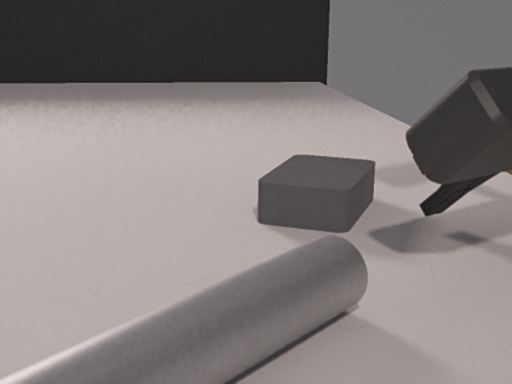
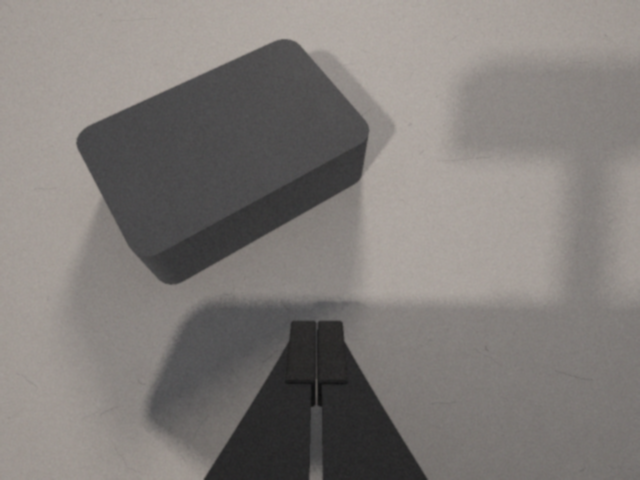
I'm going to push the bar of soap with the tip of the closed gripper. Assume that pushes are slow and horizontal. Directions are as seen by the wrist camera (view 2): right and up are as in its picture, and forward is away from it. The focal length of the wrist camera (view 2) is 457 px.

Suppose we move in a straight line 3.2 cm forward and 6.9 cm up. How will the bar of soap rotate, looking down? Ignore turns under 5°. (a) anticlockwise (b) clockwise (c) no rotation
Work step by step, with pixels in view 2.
The push goes from [316, 331] to [316, 127].
In view 2, it goes mostly up.
The center of mass is at [230, 156]. Projected to the push's height, it's at [231, 160].
The push's line passes right of the center of mass.
Pushing up, right of the center of mass, turns it counterclockwise.
Answer: a
